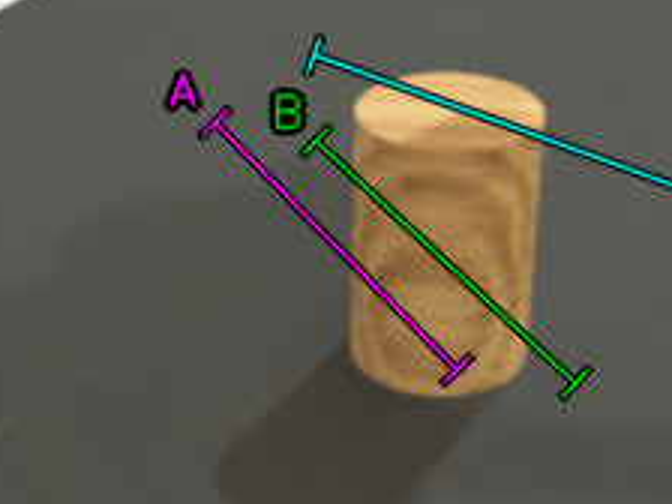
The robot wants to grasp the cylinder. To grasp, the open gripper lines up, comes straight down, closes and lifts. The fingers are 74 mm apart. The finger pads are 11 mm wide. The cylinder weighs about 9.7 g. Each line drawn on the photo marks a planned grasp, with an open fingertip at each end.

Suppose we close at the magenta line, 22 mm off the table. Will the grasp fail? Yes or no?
Yes
